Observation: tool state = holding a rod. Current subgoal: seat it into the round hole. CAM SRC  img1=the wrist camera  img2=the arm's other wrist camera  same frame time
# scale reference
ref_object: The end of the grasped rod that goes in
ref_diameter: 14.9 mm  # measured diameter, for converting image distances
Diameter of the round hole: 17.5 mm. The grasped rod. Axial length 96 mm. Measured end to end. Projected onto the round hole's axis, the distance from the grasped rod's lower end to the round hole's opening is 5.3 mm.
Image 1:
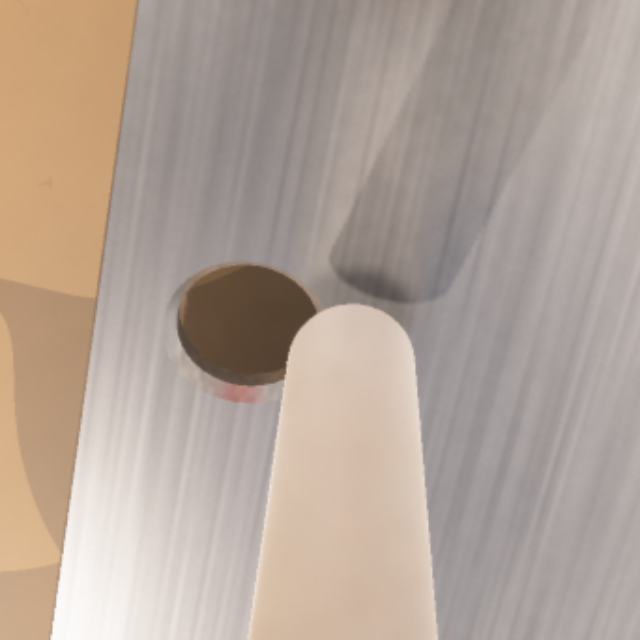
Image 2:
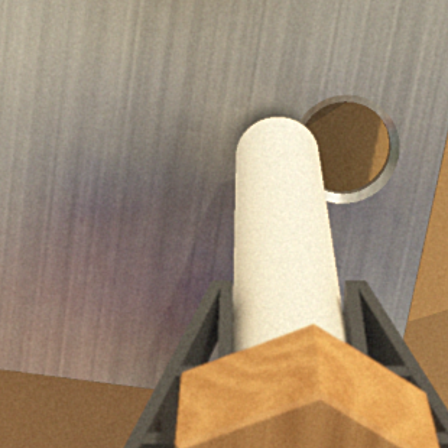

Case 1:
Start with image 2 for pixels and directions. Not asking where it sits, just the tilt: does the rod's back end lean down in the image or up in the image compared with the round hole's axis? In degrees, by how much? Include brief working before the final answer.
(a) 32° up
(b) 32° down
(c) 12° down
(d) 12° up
Tip at (277, 156)
50 mm back along its center line: (286, 294)
If it were straight, that would be at (302, 225)
The difference has a component of 70.8 px down in the image
At about 6.9 px/mm, that's 70.8 / 6.9 = 10.3 mm
Its back end leans asin(10.3 / 50) = 12° that way, so its tip points up in the image
=> c
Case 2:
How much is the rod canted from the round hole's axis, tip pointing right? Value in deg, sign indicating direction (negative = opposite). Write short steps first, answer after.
Tip at (277, 156)
50 mm back along its center line: (286, 294)
If it were straight, that would be at (302, 225)
The difference has a component of 14.5 px left
At about 7.17 px/mm, that's 14.5 / 7.17 = 2.0 mm
Its back end leans asin(2.0 / 50) = 2° that way, so its tip points right
=> 2
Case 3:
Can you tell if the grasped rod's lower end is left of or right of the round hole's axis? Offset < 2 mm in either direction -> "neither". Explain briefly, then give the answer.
Tip at (277, 156), round hole at (345, 149)
Gap along the axis ≈ 5.3 mm
Pushed straight in, it lands at (275, 150)
Its miss has a component of 70.0 px left
Scale that way ≈ 5.37 px/mm
Offset = 70.0 / 5.37 = 13.0 mm
=> Left
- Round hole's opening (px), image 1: (246, 333)
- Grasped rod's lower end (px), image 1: (351, 364)
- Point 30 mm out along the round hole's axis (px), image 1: (204, 518)
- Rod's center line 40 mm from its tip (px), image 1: (345, 573)
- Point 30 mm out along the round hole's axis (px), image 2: (369, 184)
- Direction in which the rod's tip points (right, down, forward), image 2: [0.00, -0.50, 0.87]
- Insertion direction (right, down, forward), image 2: [-0.04, -0.31, 0.95]
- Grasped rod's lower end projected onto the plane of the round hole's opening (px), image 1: (354, 337)
